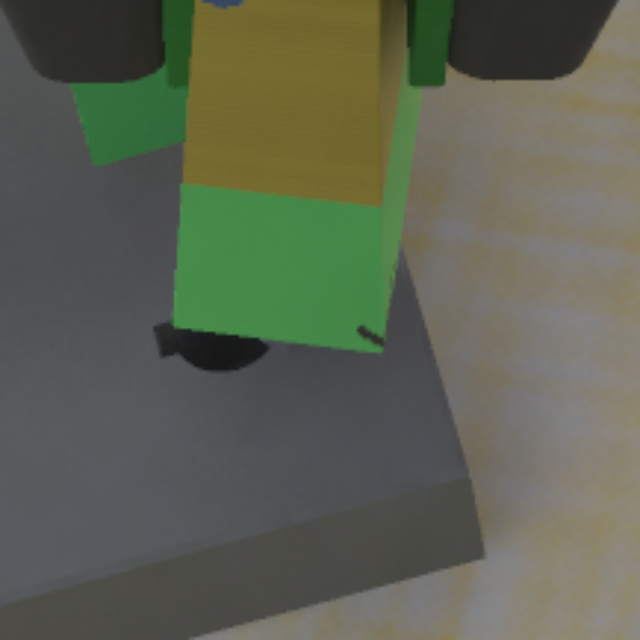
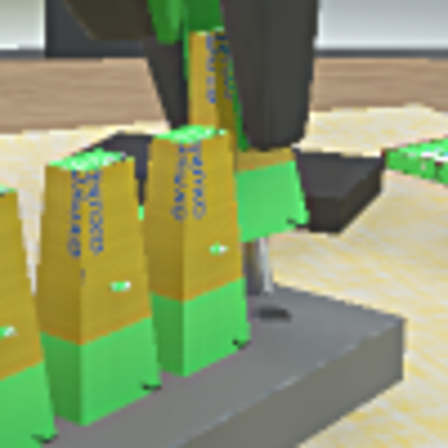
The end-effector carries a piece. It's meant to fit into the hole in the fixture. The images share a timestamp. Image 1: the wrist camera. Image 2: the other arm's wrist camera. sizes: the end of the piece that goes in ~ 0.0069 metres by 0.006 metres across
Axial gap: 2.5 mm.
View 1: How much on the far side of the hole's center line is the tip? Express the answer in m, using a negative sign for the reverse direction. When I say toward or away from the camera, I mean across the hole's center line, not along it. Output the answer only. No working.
-0.0025
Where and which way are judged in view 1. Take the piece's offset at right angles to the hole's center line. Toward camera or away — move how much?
2.5 mm away from the camera.
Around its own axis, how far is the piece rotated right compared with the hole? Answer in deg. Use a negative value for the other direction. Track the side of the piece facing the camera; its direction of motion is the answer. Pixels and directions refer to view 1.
-21
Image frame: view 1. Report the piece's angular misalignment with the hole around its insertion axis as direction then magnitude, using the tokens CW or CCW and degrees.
CW 21
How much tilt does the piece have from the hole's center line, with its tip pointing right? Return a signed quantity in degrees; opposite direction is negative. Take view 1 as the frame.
-10
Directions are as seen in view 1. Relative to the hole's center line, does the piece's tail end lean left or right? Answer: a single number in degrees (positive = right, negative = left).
+10
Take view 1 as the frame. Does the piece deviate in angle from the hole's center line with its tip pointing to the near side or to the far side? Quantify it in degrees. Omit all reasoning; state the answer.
0°
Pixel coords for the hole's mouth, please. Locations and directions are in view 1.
(225, 322)
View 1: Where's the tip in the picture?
(297, 313)
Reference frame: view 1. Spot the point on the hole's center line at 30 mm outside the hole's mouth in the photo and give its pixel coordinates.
(116, 20)
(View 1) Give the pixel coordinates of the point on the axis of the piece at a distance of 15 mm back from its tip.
(301, 159)
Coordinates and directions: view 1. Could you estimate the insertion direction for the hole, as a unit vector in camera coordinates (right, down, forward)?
[0.19, 0.42, 0.89]
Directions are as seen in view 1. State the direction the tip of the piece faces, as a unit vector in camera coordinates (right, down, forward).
[0.03, 0.46, 0.88]
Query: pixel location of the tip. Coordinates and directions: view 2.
(257, 290)
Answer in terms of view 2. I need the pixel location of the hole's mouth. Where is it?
(270, 313)
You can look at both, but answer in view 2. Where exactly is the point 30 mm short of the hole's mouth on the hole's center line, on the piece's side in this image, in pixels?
(275, 143)
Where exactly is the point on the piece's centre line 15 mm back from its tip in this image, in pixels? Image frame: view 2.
(247, 207)
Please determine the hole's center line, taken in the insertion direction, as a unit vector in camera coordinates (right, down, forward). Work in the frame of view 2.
[-0.05, 0.95, 0.32]
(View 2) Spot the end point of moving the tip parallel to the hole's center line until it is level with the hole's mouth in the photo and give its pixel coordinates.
(257, 304)
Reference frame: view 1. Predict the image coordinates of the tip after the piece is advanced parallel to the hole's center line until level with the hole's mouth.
(304, 333)
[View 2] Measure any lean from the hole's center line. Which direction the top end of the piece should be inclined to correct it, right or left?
It should be inclined to the right.
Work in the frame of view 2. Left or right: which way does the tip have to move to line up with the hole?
right
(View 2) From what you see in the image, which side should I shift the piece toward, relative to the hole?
The right
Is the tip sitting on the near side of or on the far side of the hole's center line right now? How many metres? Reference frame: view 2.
far side, 0.0044 m
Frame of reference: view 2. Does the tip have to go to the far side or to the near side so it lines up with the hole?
near side
